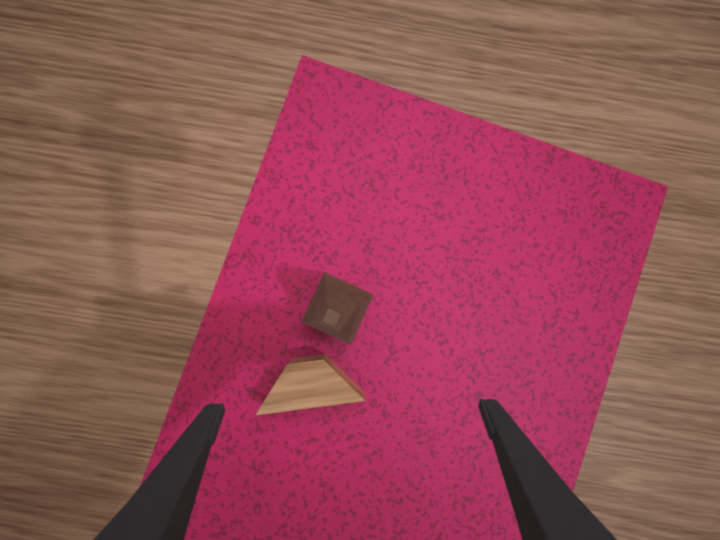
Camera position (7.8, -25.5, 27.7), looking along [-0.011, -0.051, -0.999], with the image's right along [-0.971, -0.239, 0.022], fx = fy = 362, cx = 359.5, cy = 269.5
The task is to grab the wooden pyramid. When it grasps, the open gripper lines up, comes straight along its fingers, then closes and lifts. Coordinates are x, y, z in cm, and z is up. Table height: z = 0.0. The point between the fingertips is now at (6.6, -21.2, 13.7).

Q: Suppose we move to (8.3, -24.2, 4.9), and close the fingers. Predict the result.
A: It's held firmly, and lifts cleanly.
